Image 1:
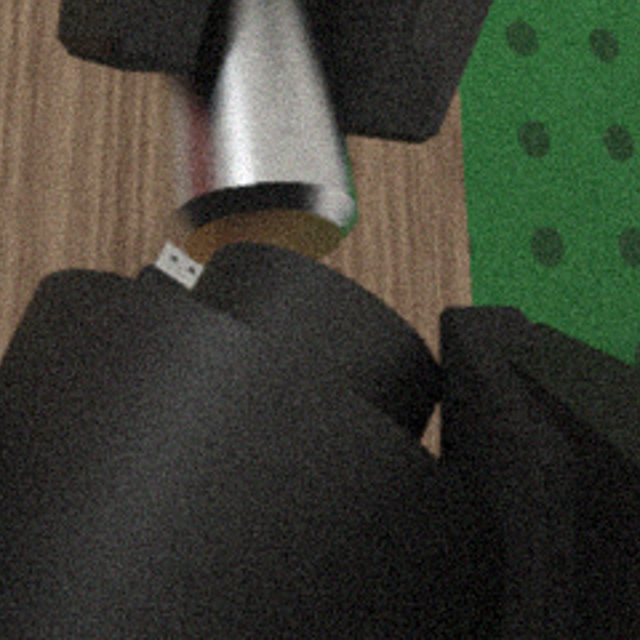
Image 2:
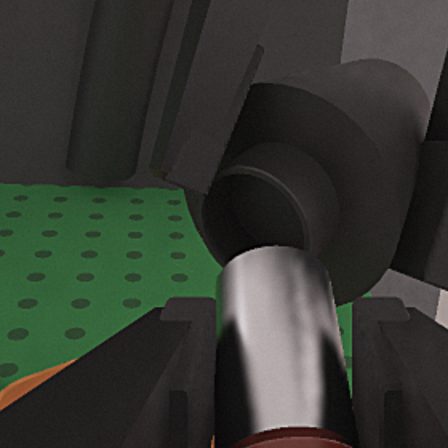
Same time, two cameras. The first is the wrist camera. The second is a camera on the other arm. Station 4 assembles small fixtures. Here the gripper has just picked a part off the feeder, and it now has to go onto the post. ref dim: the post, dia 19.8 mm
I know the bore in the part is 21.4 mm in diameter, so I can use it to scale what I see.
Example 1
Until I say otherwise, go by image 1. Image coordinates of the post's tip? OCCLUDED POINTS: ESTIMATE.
(263, 243)

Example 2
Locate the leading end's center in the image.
(322, 323)

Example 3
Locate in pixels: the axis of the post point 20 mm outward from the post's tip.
(287, 459)

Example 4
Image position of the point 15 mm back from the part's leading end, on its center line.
(246, 470)

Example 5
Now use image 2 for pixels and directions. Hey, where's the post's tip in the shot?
(272, 278)

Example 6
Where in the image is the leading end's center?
(251, 228)

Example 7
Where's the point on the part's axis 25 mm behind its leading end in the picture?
(308, 175)

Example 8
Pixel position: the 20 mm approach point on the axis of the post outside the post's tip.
(265, 200)

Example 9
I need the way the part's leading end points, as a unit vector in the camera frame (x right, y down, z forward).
[-0.45, 0.25, -0.86]

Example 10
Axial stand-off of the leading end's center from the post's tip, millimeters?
8.8 mm

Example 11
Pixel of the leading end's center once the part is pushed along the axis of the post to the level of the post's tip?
(253, 265)

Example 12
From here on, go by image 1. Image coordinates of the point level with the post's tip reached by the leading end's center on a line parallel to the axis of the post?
(310, 234)

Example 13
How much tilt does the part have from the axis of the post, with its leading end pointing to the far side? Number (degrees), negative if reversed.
8

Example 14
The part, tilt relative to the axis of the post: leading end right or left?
right

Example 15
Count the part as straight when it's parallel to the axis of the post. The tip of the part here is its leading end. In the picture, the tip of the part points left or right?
right

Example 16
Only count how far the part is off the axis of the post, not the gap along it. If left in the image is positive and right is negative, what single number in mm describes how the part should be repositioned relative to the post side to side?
+4.7 mm

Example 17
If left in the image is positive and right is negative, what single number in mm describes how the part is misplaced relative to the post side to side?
-4.7 mm

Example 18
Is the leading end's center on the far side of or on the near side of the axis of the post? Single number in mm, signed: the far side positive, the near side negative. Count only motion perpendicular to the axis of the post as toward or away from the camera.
-1.0

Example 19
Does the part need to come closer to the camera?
No.

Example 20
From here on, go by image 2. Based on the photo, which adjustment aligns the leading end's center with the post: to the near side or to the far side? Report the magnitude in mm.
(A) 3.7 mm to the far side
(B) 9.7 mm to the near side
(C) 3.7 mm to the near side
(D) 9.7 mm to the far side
A

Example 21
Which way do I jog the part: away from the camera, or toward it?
away
